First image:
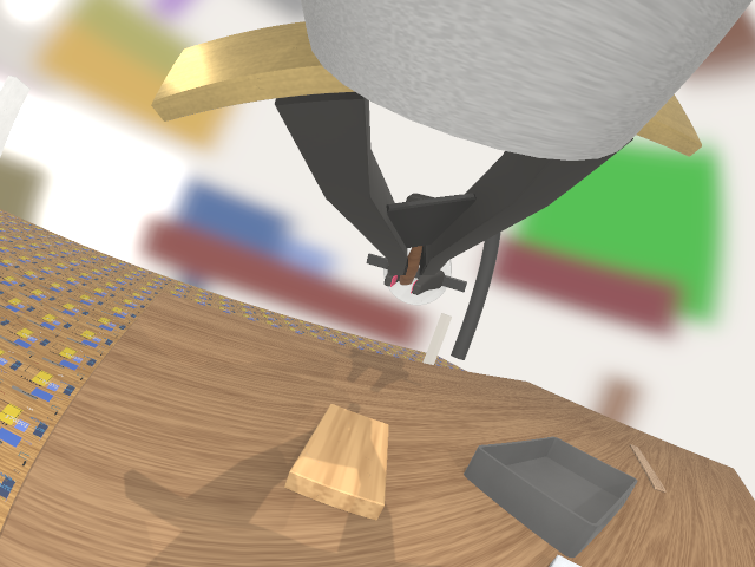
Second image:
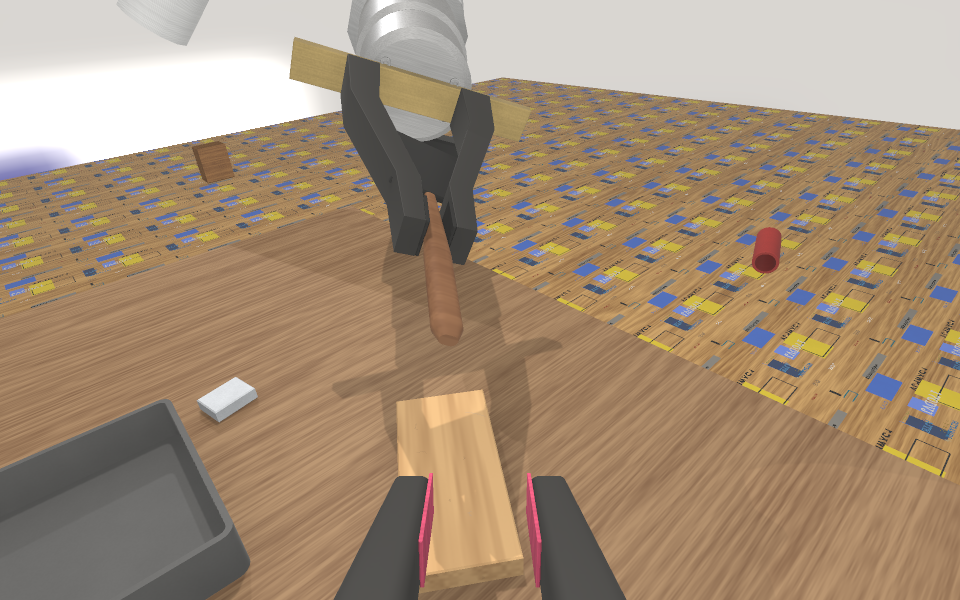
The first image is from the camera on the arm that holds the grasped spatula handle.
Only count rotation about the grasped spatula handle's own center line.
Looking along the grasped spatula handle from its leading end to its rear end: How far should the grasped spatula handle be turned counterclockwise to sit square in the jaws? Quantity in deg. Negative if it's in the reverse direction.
10
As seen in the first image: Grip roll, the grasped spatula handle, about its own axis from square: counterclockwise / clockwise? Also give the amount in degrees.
Counterclockwise, 10°
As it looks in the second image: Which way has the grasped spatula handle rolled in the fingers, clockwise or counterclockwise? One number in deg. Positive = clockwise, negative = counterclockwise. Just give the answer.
10
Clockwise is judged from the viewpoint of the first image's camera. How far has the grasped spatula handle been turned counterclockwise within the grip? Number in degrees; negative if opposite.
10
